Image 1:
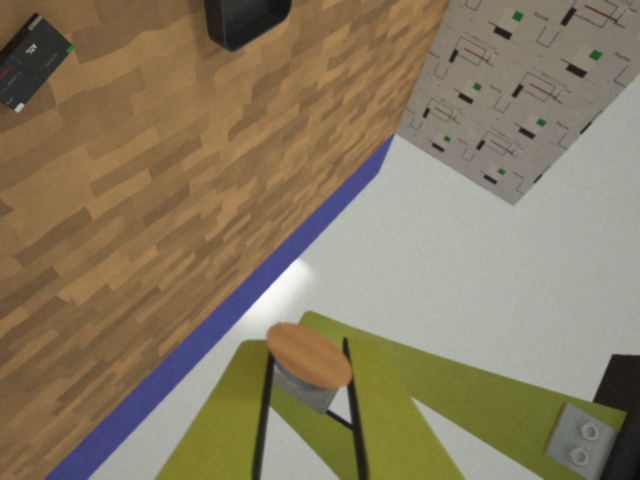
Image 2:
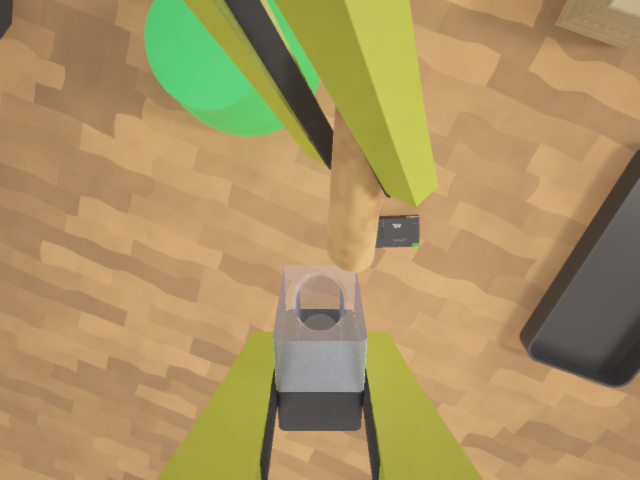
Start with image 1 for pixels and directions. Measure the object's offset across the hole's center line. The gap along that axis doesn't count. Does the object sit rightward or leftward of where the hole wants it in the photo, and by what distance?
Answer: Rightward, 2.7 mm
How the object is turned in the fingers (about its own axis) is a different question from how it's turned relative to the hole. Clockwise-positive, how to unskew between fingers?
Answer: -31°
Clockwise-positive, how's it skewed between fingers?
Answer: +31°
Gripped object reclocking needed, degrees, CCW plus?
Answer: +31°
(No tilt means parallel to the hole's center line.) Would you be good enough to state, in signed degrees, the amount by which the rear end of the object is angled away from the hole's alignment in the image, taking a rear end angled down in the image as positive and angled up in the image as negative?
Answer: -3°
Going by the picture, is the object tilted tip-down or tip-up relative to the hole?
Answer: tip-down
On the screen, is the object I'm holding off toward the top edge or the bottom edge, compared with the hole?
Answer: top
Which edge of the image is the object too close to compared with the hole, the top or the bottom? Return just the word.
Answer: top
